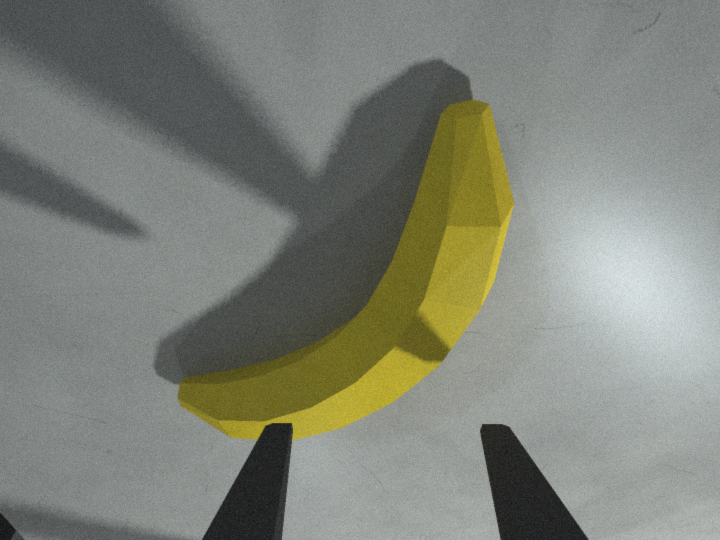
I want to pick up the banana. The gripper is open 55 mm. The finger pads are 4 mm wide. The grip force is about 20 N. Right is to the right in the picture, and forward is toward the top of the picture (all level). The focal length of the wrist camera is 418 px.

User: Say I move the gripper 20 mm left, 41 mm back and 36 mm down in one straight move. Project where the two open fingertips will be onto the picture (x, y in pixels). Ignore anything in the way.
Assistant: [264, 397] and [396, 397]

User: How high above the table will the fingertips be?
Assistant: 7 mm

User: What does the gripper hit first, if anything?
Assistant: The banana

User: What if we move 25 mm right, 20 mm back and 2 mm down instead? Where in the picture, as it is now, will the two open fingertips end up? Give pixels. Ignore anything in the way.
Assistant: [377, 452] and [545, 453]

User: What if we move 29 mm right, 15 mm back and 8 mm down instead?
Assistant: [388, 426] and [555, 427]

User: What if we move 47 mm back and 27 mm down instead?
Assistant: [311, 426] and [445, 426]

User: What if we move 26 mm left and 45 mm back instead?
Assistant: [232, 492] and [385, 492]
